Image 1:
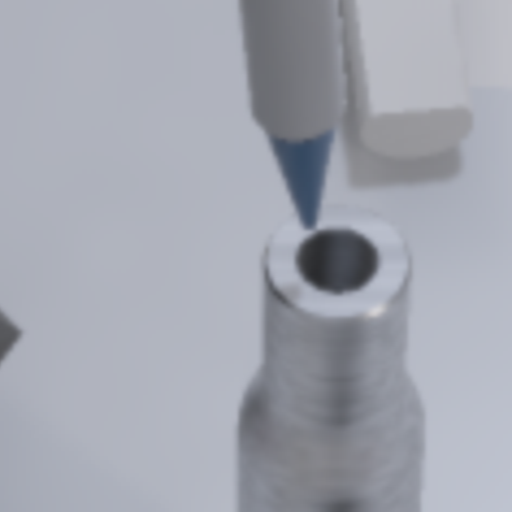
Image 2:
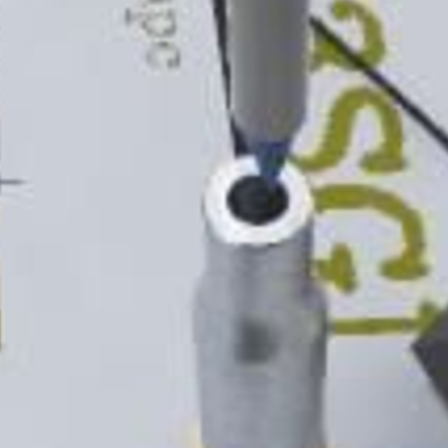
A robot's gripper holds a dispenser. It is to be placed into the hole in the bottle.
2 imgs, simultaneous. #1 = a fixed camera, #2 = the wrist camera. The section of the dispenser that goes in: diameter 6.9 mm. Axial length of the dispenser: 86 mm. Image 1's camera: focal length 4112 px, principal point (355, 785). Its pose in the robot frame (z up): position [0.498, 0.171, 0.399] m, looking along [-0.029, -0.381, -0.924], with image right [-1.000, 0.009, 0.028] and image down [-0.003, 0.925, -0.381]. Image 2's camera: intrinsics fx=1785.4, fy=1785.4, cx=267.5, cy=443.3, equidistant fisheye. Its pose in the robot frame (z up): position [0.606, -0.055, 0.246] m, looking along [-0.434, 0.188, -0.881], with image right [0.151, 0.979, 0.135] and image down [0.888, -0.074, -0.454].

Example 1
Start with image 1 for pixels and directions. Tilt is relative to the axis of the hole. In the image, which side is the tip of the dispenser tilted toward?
Right

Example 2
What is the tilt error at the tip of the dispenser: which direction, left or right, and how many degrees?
Right, 4°

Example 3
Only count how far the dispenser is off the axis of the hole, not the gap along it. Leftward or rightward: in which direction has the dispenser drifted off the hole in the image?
Leftward

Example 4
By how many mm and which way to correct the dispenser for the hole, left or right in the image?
2.6 mm right

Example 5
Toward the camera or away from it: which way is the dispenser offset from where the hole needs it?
Toward

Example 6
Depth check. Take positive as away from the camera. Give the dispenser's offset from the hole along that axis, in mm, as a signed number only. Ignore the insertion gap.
-1.2
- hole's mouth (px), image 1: (337, 260)
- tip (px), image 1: (309, 224)
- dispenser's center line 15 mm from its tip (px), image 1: (298, 113)
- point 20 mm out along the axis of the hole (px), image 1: (342, 116)
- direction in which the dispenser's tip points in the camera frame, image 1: [0.05, 0.52, 0.85]
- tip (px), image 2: (270, 185)
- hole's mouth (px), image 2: (257, 199)
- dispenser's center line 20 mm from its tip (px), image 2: (269, 90)
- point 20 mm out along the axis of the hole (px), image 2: (255, 97)
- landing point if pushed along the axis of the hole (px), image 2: (270, 216)
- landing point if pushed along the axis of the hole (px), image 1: (308, 270)

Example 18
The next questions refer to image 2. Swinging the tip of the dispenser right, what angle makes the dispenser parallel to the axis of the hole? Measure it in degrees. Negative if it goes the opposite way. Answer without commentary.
0

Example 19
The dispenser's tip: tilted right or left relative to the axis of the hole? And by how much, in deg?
0°

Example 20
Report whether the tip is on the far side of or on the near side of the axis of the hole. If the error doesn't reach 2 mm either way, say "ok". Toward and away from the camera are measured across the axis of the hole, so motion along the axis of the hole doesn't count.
near side

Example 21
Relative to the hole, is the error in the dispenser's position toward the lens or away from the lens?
Toward the lens
